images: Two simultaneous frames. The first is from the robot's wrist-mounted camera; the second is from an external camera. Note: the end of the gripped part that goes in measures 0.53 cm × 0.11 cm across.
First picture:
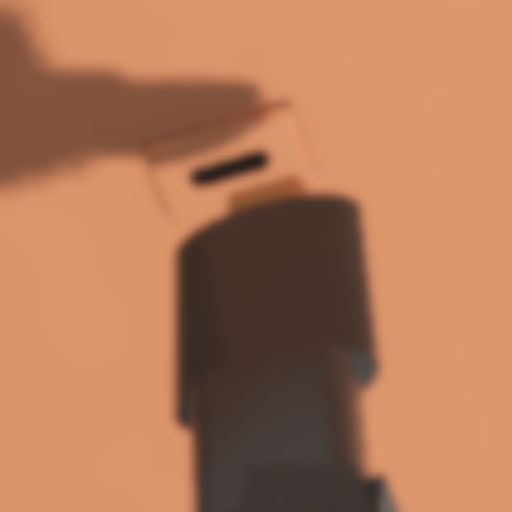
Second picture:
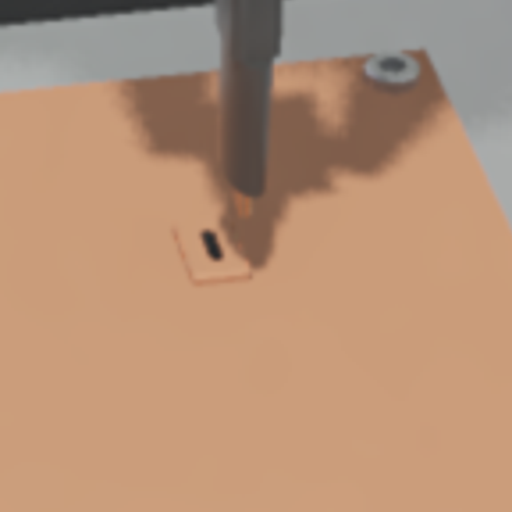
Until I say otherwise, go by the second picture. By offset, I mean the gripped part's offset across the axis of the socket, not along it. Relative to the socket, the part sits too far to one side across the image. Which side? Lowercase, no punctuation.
right
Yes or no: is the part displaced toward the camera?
Yes
